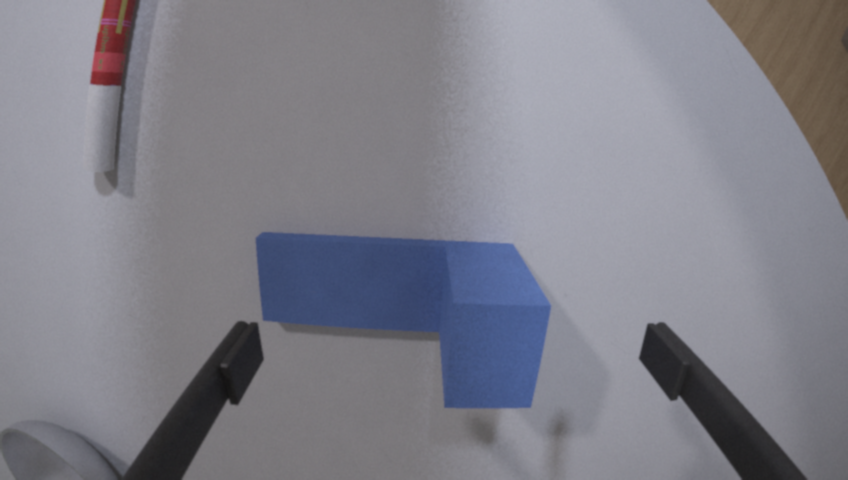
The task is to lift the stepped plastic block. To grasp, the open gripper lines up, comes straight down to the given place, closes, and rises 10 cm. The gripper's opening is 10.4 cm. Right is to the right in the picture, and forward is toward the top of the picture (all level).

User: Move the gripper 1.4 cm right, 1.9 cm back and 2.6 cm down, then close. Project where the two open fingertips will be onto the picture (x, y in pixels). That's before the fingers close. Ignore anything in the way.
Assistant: [337, 353] and [635, 349]

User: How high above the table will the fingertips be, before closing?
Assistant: 5.8 cm

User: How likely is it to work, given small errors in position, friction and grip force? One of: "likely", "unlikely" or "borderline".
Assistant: likely
